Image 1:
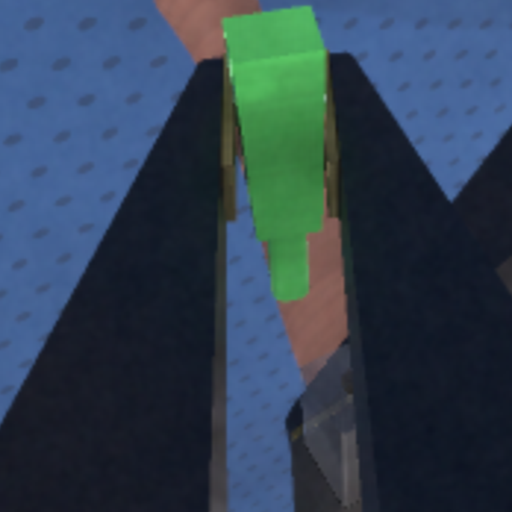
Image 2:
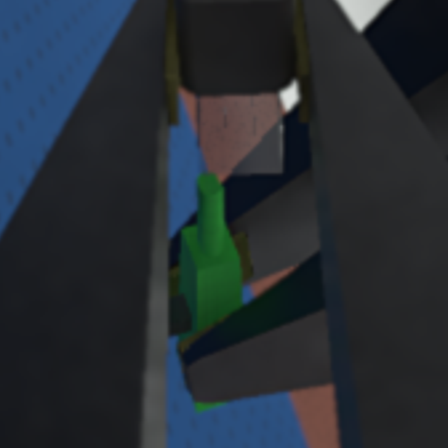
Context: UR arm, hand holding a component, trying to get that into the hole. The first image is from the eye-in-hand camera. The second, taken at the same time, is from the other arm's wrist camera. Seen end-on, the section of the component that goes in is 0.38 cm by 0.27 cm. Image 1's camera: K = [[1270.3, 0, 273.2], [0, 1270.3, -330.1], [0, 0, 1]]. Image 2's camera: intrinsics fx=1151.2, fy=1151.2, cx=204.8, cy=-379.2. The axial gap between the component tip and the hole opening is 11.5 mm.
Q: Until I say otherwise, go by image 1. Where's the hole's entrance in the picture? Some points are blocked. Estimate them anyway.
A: (361, 379)

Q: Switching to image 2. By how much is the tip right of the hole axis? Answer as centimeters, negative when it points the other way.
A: -0.4

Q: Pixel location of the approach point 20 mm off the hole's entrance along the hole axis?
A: (245, 279)

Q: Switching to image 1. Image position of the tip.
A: (290, 290)

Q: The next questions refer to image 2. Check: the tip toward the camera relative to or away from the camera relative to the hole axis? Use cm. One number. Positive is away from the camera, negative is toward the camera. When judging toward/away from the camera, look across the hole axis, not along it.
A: 0.6

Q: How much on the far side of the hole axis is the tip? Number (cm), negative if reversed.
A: 0.6

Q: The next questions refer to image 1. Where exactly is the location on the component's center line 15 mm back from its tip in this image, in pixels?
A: (281, 166)

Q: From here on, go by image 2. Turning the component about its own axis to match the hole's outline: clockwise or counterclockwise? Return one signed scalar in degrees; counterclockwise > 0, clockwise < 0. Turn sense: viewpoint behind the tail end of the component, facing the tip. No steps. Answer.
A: 18

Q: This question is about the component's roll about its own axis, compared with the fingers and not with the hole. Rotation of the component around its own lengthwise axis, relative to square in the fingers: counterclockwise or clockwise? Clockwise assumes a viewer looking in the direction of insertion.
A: counterclockwise

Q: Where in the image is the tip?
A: (209, 183)

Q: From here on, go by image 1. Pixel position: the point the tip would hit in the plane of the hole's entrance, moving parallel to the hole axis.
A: (295, 375)

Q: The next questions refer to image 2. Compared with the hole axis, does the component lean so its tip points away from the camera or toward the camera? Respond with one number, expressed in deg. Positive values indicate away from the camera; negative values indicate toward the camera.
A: 0

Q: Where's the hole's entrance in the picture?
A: (239, 138)

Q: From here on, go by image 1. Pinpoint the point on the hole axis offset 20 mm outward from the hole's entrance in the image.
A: (356, 225)

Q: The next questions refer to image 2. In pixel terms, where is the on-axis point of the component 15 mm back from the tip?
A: (211, 281)

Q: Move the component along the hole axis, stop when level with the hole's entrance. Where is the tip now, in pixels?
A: (205, 103)

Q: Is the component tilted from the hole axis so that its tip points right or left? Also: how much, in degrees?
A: 1 deg right

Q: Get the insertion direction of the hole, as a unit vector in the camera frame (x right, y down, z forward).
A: [-0.04, -0.95, -0.32]

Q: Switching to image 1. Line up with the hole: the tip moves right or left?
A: right

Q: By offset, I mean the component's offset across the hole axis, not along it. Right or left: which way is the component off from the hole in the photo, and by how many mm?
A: Left, 7 mm
